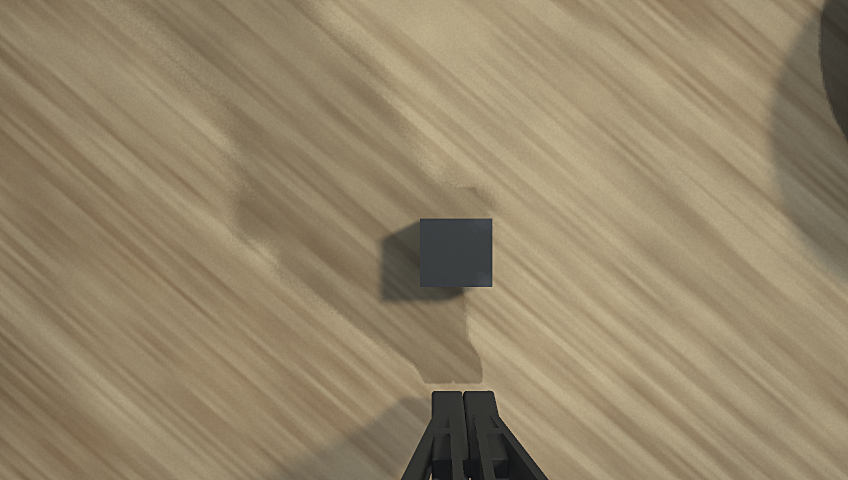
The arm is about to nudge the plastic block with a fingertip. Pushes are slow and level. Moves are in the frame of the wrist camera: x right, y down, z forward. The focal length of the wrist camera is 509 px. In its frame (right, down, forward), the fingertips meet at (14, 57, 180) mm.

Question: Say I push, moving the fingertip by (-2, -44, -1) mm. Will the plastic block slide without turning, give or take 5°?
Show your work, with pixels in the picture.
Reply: The push goes from (462, 401) to (457, 276).
In the picture, it goes mostly up.
The center of mass is at (455, 251).
The push's line passes through the center of mass.
Pushing up, through the center of mass, slides it with almost no turn.
Answer: Yes.
